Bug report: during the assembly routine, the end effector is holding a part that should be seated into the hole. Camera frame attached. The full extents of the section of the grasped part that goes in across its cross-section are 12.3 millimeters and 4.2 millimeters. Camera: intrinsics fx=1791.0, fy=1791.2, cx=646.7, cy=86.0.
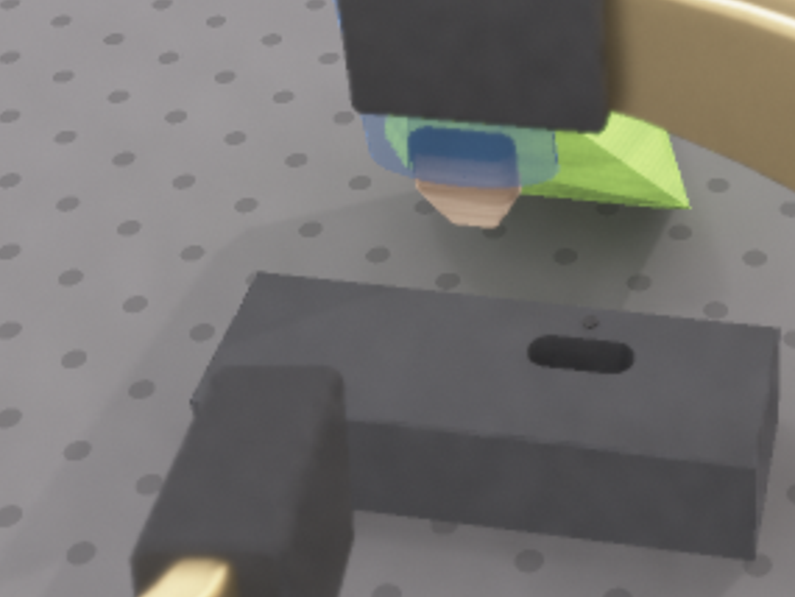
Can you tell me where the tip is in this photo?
(474,218)
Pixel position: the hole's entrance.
(580,354)
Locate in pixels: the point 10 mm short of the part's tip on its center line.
(464,161)
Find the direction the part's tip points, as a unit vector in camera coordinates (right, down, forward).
[0.05, 0.69, 0.72]
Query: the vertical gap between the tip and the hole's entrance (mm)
24
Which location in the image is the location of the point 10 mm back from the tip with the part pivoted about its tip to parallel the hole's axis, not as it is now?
(467,151)
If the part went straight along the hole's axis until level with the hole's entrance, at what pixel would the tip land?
(490,368)
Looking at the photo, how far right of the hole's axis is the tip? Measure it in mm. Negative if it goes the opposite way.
-11
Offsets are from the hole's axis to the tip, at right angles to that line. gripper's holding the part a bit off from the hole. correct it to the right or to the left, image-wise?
to the right
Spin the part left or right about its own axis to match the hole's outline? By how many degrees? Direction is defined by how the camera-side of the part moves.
0 deg
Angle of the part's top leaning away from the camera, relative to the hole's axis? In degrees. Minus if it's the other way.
-10
